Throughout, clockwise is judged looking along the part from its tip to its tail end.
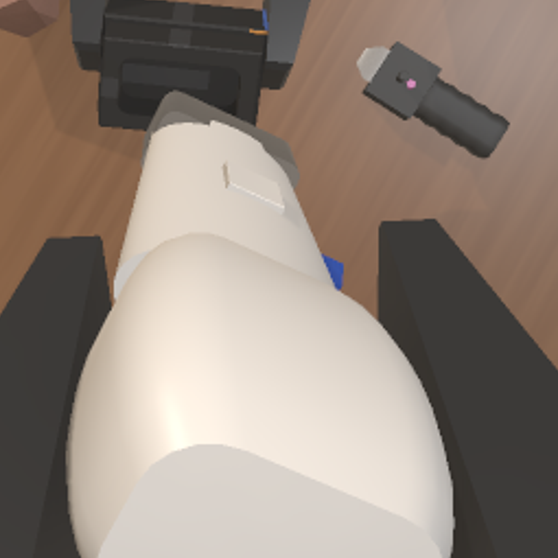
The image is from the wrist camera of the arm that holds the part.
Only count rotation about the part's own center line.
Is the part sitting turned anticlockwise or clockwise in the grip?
anticlockwise
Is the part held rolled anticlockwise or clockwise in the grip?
anticlockwise
